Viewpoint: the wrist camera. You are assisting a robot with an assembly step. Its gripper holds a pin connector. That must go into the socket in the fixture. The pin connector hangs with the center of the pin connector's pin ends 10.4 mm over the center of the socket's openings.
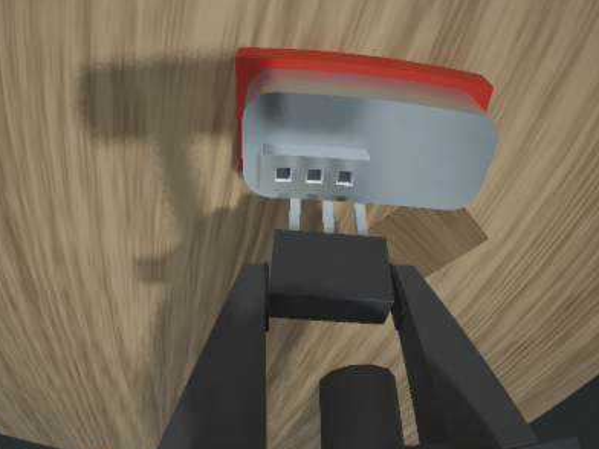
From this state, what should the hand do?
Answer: Tilt the pin connector's back end 3° right and 3° to the near side, pivoting on its tip. Move the pin connector 3.5 mm left and 6.3 mm to the near side. Then slide it straight in.
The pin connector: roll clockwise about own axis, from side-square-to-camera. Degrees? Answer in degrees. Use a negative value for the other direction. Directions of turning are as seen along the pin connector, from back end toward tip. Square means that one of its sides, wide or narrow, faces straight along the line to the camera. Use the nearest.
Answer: 8
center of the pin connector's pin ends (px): (327, 204)
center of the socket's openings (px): (314, 176)
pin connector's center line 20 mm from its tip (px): (328, 243)
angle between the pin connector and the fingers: 8°
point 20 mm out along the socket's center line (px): (317, 208)
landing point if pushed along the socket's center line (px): (325, 188)
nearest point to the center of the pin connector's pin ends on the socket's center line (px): (316, 192)
